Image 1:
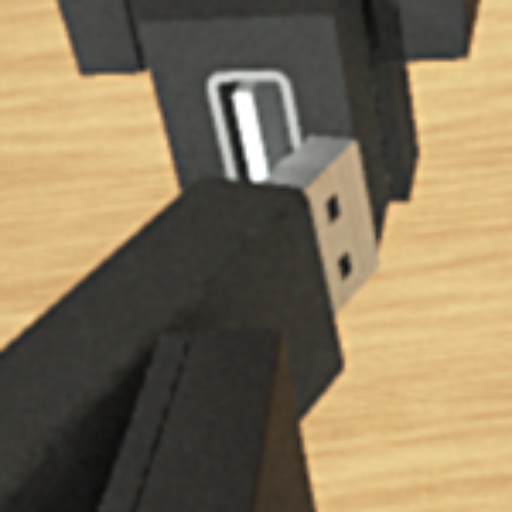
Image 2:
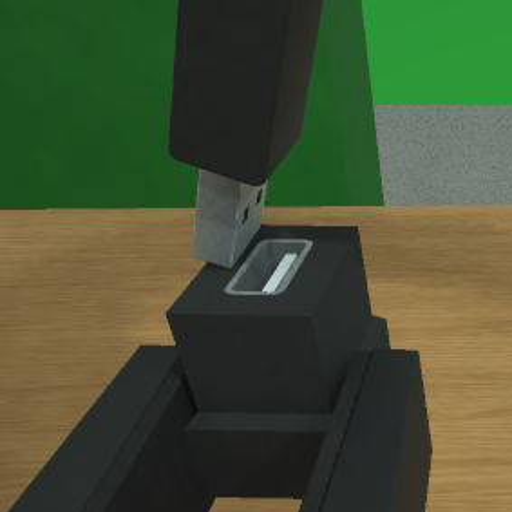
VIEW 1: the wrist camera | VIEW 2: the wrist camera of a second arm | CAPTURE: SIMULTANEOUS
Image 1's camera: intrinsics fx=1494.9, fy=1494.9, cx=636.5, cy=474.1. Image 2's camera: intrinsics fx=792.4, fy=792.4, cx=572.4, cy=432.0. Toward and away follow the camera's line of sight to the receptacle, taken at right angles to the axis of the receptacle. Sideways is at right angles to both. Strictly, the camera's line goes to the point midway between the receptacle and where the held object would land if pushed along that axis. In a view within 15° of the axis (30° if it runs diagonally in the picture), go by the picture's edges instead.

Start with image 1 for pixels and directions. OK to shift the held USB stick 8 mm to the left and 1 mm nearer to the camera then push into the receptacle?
No. Swing the held USB stick's tail end 18 deg to the right and 9 deg nearer to the camera, pivoting on its tip. Then make that move, and slide it straight in.
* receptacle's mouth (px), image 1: [262, 152]
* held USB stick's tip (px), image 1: [346, 201]
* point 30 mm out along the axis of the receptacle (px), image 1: [186, 355]
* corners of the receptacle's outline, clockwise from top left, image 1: [215, 81], [280, 78], [307, 218], [246, 221]
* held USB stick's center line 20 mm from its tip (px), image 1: [223, 328]
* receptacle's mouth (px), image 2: [271, 265]
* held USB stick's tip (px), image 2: [227, 241]
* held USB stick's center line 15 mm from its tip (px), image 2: [242, 122]
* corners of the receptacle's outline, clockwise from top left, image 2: [265, 242], [307, 242], [277, 292], [230, 291]
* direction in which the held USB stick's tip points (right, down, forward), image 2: [-0.36, 0.74, 0.57]
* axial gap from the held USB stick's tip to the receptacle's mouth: 1 mm
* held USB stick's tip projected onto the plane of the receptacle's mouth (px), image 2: [229, 248]
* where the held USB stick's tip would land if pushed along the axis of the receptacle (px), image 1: [347, 196]
